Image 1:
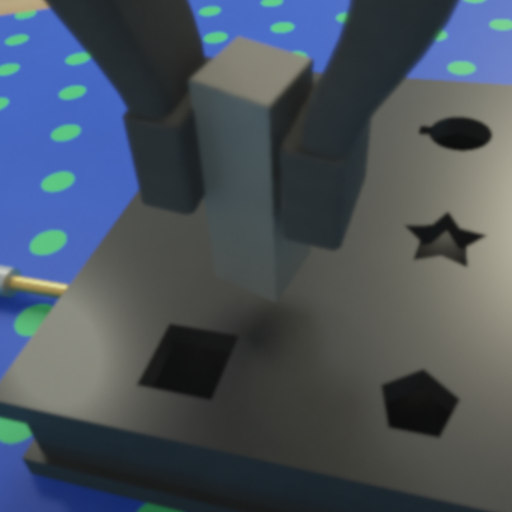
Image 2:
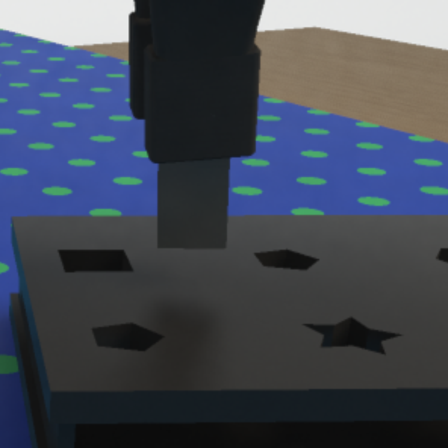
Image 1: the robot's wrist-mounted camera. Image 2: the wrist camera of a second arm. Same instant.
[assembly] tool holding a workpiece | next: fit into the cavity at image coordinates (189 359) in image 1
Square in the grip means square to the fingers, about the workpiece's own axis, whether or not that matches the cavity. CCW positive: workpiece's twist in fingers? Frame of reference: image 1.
-10.8°

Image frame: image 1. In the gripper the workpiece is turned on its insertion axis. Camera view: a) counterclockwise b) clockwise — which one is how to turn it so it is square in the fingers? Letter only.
a

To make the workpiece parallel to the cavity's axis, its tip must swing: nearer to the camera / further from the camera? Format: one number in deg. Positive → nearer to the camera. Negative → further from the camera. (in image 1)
7.8

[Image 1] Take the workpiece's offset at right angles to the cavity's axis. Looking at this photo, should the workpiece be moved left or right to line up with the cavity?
It should be moved left.

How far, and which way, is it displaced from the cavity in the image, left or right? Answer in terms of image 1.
18 mm right

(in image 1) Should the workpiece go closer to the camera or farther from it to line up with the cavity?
Closer

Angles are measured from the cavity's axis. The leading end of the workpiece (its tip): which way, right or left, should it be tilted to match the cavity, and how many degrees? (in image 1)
Right, 2.6°

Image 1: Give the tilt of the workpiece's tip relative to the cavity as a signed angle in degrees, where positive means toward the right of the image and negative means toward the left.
-2.6°

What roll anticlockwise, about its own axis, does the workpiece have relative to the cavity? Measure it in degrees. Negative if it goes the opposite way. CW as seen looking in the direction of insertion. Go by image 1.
-13.1

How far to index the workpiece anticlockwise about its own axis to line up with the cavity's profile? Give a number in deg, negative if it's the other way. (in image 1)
13.1

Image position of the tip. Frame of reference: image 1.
[263, 264]

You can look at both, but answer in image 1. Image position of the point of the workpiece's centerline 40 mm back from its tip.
[254, 109]

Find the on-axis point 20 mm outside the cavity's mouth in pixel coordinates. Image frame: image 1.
[169, 287]

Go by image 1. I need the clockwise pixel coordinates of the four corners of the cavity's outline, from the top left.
[169, 323], [239, 335], [211, 400], [136, 385]

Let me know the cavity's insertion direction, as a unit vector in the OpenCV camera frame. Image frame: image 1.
[0.08, 0.80, 0.60]

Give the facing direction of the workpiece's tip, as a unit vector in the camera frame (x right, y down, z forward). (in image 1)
[0.00, 0.72, 0.69]

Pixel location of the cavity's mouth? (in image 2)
[95, 260]

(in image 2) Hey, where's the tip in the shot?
[192, 235]

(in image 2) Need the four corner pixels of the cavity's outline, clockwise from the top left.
[57, 249], [123, 249], [134, 271], [64, 272]

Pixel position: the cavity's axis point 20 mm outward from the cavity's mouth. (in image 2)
[100, 171]

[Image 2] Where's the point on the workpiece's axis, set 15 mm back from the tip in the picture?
[194, 167]

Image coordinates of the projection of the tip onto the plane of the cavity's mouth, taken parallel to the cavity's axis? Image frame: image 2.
[188, 275]

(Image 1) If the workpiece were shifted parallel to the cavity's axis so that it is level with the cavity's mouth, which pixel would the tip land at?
[267, 295]

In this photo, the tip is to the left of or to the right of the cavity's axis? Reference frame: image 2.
right

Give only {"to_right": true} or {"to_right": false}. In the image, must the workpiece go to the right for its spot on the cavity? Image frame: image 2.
{"to_right": false}
